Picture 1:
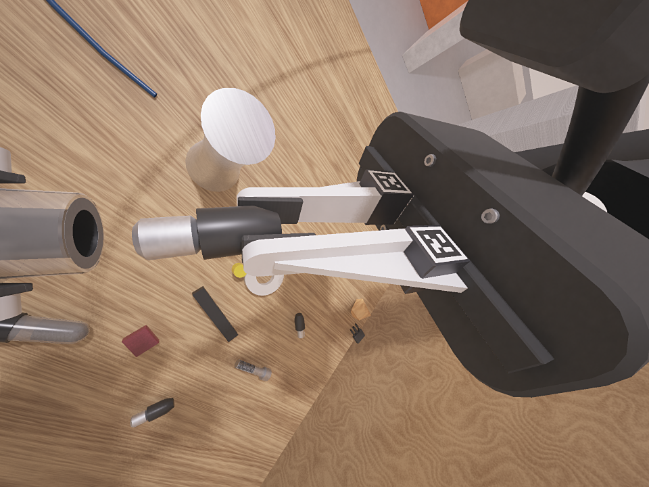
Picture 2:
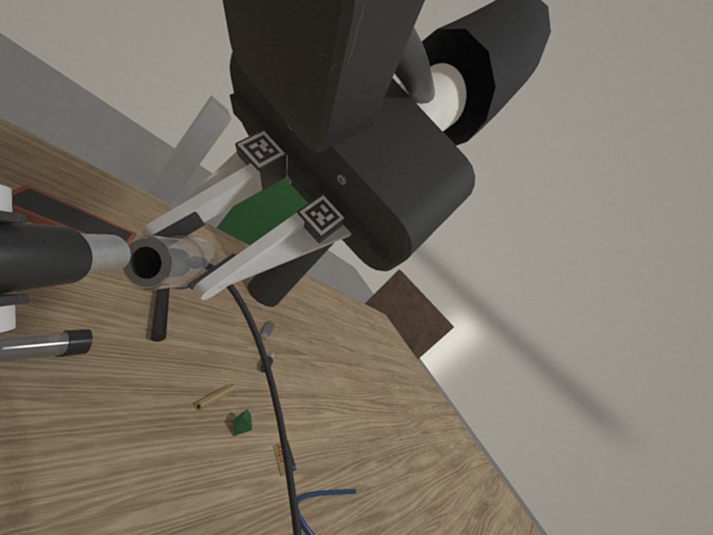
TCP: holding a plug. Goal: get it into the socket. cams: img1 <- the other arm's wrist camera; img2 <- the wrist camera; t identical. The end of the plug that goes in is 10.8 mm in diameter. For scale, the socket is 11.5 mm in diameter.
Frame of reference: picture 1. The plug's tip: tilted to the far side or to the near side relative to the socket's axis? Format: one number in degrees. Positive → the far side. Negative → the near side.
-0.3
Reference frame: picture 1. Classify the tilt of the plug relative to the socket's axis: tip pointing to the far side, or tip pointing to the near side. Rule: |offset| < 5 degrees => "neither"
neither
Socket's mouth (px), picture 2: (146, 262)
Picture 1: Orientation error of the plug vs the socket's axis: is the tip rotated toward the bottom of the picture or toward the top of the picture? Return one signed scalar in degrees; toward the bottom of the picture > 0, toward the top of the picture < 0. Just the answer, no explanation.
5.8
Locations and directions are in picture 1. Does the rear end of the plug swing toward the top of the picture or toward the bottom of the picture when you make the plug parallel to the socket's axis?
Down
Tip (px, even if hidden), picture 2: (117, 252)
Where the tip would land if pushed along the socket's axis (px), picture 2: (148, 253)
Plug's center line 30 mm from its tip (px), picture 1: (258, 228)
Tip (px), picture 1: (137, 240)
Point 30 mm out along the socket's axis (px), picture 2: (24, 263)
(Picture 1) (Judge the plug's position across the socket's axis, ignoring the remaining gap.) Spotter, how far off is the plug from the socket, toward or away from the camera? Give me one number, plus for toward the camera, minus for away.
+2.8 mm
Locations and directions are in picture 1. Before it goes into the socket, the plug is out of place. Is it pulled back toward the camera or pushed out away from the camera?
Pulled back
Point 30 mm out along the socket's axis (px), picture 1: (222, 233)
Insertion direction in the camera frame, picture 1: [-0.90, 0.02, -0.44]
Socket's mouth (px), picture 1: (86, 233)
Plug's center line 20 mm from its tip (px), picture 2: (30, 256)
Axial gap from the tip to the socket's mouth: 10.5 mm
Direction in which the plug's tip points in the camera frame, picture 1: [-0.89, 0.12, -0.44]
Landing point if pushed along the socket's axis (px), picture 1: (80, 241)
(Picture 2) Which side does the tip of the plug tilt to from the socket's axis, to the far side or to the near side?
Far side
